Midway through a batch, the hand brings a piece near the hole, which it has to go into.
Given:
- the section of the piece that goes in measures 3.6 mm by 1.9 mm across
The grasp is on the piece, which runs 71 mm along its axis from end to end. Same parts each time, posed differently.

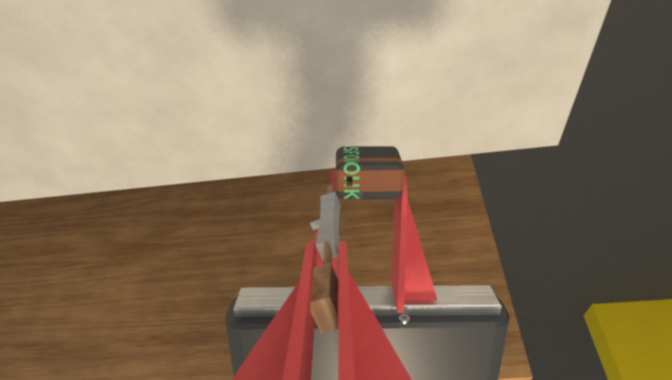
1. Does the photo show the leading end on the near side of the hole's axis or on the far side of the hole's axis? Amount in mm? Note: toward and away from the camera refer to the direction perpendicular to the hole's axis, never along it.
Far side, 3.0 mm

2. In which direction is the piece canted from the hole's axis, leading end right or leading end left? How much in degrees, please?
0 deg

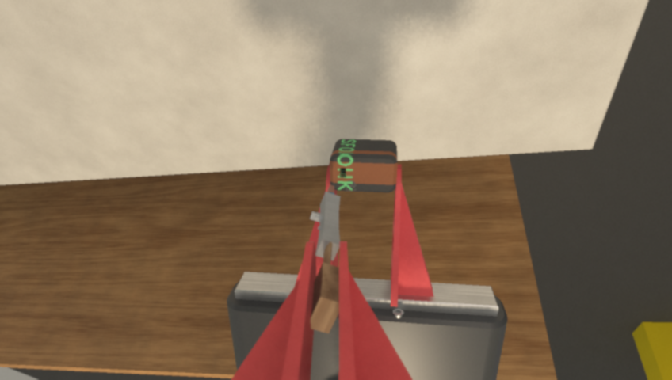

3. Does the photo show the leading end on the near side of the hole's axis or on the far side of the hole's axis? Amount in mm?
Far side, 5.5 mm

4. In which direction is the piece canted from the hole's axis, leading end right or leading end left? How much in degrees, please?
Left, 6 deg

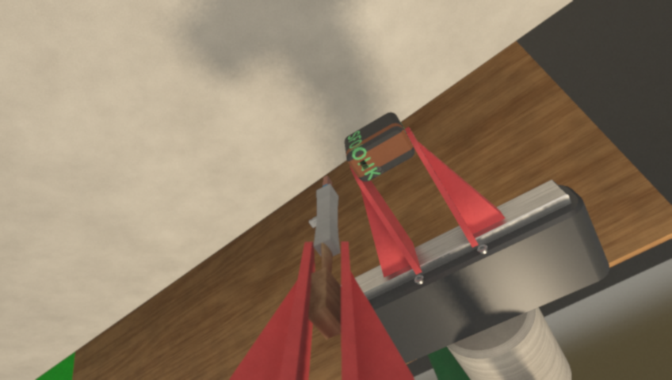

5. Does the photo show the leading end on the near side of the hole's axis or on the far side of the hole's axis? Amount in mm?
Near side, 3.3 mm

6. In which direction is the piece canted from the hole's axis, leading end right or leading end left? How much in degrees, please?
Right, 1 deg

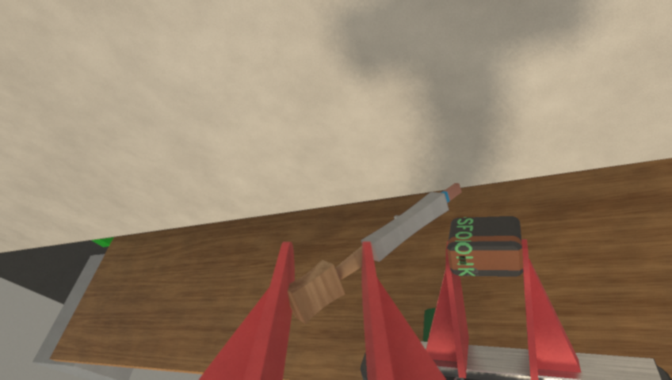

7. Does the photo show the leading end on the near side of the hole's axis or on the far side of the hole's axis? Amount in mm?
Near side, 32.4 mm

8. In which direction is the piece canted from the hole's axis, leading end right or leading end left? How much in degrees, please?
Right, 32 deg

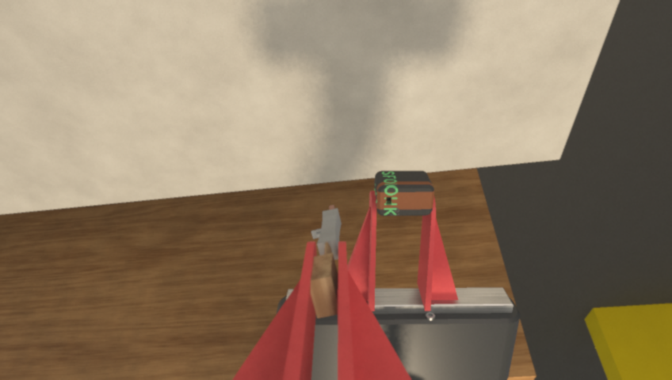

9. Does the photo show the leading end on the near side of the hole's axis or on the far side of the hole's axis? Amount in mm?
Near side, 13.8 mm

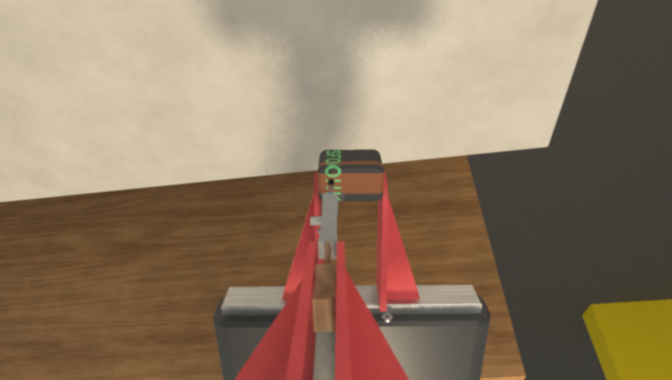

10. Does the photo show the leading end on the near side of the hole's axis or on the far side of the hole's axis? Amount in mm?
0.0 mm

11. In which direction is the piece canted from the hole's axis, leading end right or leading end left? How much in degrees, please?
0 deg

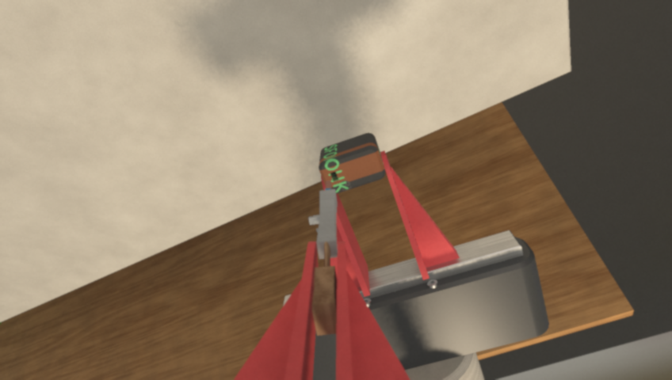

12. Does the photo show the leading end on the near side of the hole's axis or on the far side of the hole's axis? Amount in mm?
Near side, 4.1 mm

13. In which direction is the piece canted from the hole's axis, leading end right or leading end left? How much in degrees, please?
Left, 1 deg

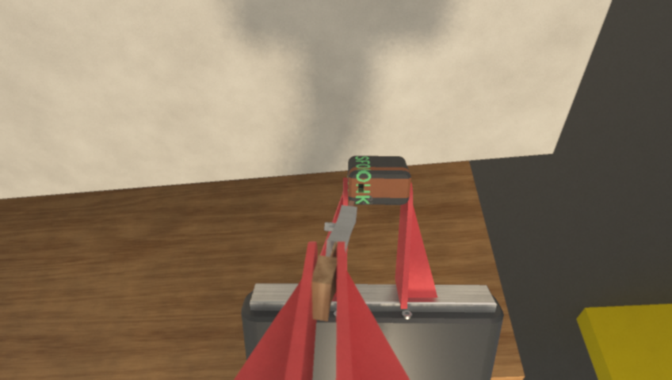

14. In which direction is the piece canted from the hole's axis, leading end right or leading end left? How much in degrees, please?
Right, 7 deg
